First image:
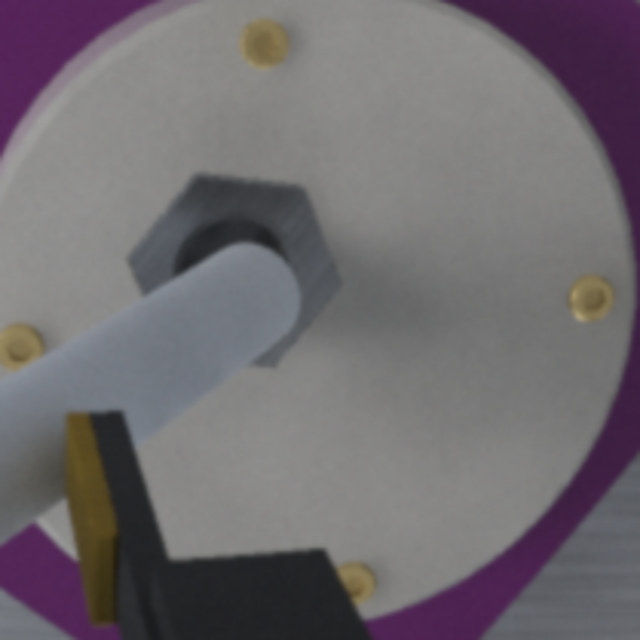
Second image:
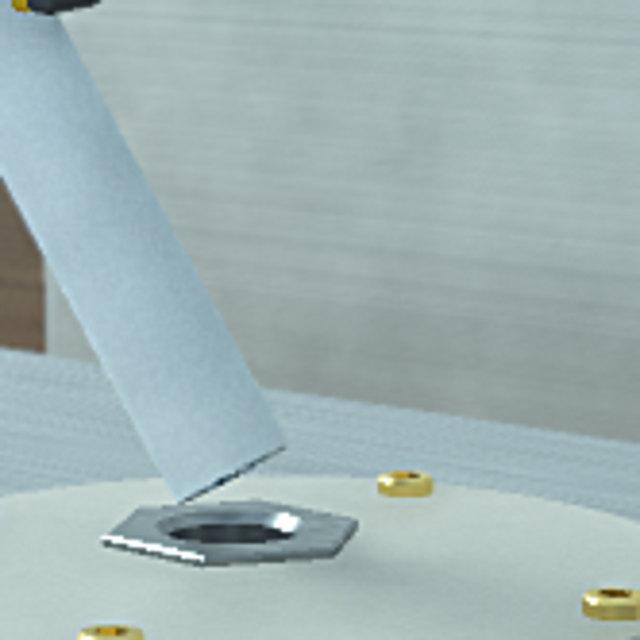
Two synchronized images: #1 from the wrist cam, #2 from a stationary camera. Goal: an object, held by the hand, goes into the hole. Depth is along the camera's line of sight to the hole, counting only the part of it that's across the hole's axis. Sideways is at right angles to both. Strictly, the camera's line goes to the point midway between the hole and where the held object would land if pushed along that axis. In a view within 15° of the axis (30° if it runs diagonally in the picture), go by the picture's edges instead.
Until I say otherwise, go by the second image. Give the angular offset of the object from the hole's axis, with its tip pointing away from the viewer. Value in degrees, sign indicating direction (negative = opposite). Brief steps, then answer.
If it were straight, the object would be seen about 78° from end-on
It's seen about 93° from end-on
Its rear end leans 93 - 78 = 15° away from the viewer, so its tip points toward the viewer
Final answer: -15
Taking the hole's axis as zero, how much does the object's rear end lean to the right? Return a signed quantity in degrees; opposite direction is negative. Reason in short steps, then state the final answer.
Tip at [233, 475]
50 mm back along its center line: [25, 87]
If it were straight, that would be at [233, 27]
The difference has a component of 210.9 px to the left
At about 8.96 px/mm, that's 210.9 / 8.96 = 23.5 mm
Its rear end leans asin(23.5 / 50) = 28° that way, so its tip points to the right
Final answer: -28
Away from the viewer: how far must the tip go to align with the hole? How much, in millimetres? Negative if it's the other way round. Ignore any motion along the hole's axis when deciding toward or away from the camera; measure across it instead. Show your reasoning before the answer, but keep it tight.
The second image: tip at [233, 475], hole at [231, 526]
The first image: tip at [250, 294], hole at [236, 273]
Let g be the gap along the axis, d the offset away from the second image's camera, and s the offset to the right in the second image
s ≈ 0.2 mm
In the second image it looks 5.8 mm out along the axis: 0.98 g + 0.22 d = 5.8
In the first image it looks 3.5 mm out along the axis: 0.27 g - 0.95 d - 0.15 s = 3.5
Solving: g = 6.3 mm, d = -1.9 mm
Final answer: 1.9
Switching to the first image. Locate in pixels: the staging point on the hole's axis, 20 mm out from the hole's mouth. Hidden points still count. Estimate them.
[254, 311]
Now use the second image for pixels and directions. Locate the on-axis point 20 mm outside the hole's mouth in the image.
[231, 351]
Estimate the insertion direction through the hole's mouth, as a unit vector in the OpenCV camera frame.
[0.01, 0.99, 0.16]
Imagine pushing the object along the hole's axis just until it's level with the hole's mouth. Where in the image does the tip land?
[233, 530]
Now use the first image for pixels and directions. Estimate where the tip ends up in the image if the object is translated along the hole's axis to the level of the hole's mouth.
[245, 283]
